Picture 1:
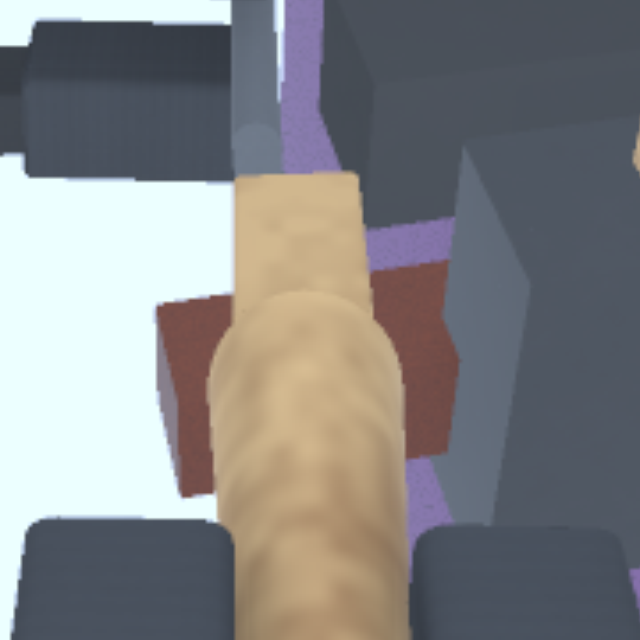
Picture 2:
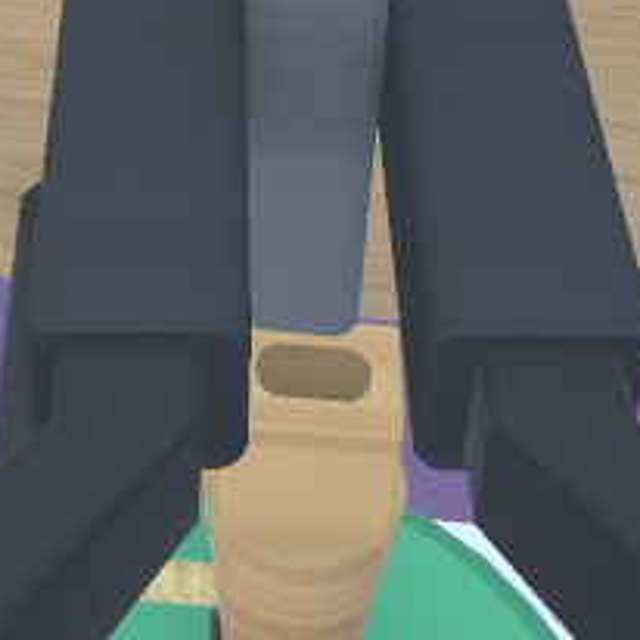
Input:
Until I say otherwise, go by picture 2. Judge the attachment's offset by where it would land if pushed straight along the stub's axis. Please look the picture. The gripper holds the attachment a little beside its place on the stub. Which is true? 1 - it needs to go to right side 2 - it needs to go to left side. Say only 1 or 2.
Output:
2
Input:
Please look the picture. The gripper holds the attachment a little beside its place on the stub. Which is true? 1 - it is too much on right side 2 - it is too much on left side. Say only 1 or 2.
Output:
1
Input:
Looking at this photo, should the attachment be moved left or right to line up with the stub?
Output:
It should be moved left.
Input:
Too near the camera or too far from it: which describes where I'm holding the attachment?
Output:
Too far from it.
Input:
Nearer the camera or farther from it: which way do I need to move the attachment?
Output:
Nearer the camera.
